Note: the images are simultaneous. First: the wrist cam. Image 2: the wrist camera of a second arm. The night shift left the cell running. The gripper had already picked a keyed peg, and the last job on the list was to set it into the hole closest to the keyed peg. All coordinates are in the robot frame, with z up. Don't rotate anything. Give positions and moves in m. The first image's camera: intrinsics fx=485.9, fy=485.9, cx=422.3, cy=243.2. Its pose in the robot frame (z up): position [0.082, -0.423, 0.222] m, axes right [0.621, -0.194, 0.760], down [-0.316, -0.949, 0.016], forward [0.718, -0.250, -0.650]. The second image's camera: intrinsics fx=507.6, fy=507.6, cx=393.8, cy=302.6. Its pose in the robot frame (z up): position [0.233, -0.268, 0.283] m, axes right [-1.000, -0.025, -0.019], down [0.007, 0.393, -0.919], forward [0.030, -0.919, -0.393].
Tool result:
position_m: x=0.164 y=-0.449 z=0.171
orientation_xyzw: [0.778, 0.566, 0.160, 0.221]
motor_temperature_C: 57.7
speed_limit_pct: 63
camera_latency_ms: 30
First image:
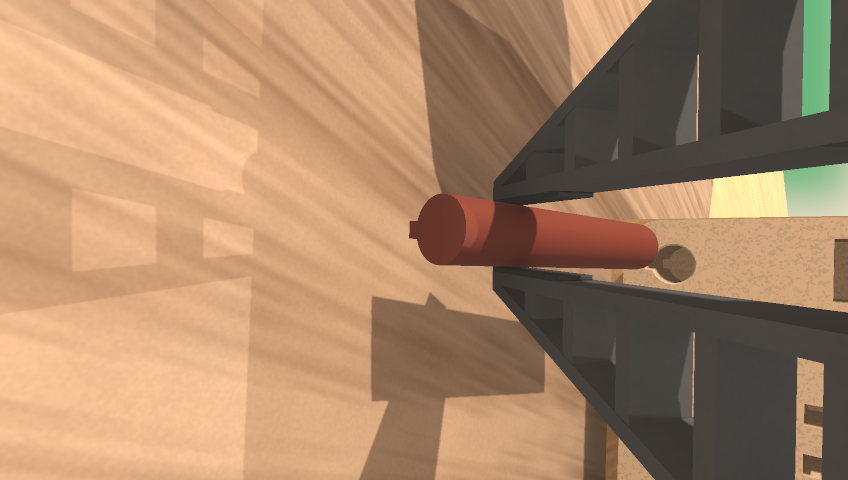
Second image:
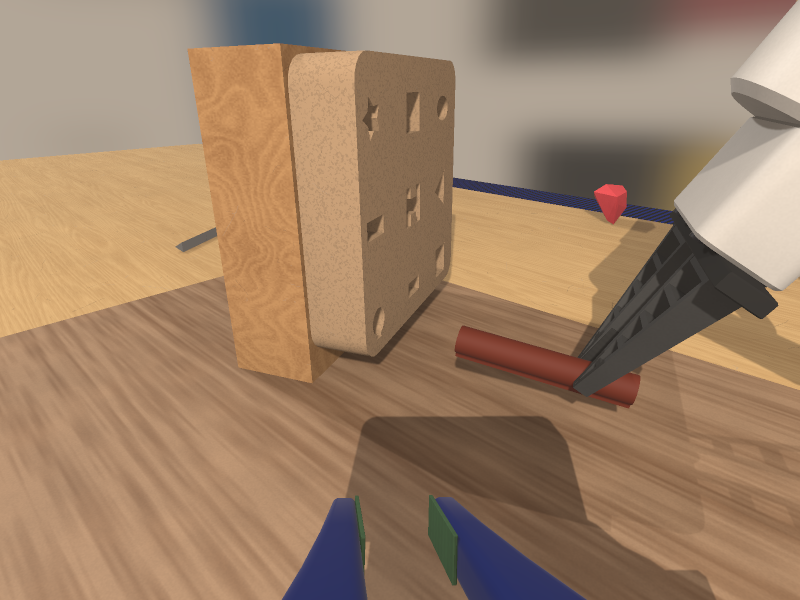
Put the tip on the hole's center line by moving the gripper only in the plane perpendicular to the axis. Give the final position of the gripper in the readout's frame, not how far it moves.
x=0.162 y=-0.453 z=0.171
